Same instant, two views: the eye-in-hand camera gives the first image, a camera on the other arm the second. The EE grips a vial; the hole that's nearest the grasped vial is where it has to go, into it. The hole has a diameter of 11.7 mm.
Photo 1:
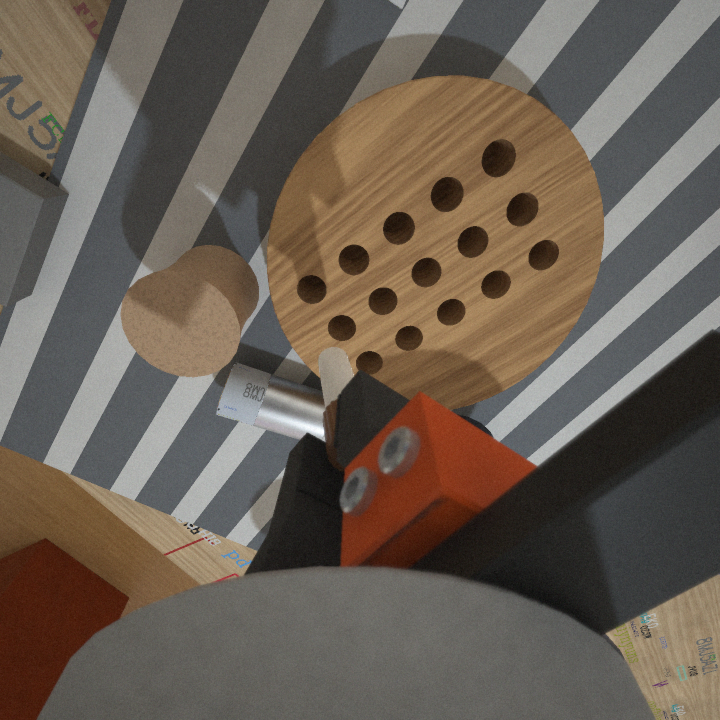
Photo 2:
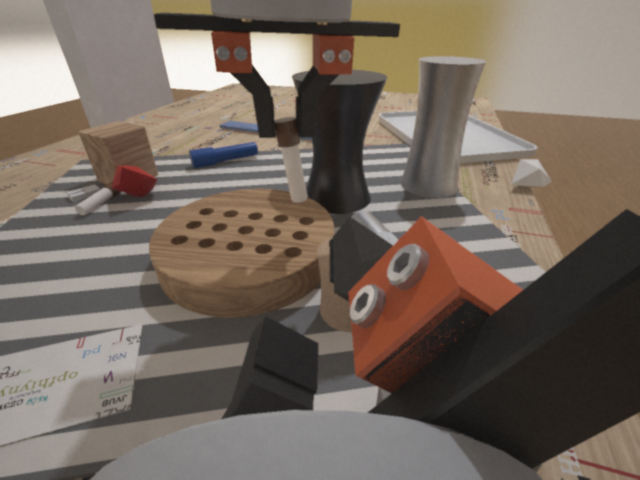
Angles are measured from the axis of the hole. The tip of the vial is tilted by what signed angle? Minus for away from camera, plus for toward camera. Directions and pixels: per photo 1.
-4°

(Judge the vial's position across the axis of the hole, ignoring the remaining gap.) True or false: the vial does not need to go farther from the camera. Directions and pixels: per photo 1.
False

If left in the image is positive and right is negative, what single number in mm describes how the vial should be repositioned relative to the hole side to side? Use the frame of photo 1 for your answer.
-3 mm

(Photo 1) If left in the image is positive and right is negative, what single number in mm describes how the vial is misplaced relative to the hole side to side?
+3 mm

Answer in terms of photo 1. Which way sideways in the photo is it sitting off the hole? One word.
left

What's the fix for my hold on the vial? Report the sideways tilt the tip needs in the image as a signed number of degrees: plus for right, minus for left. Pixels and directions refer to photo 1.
7°
